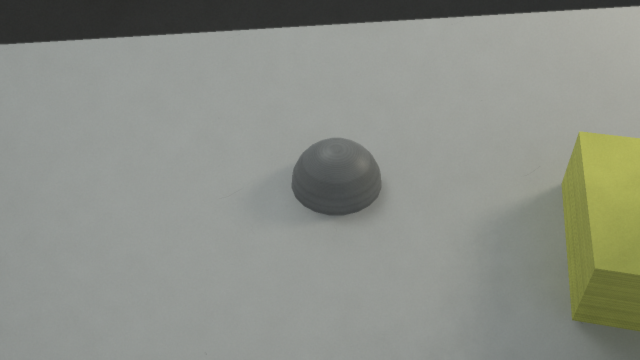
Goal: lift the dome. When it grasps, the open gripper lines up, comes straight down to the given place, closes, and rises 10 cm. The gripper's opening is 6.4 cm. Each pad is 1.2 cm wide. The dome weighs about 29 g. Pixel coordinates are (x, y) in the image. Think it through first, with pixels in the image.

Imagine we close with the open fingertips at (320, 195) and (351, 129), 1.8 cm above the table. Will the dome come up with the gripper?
Way in: clear.
The fingers overlap it by 1.0 cm from their tips.
They meet a corner or a slope.
That's too steep for friction to hold.
Answer: No
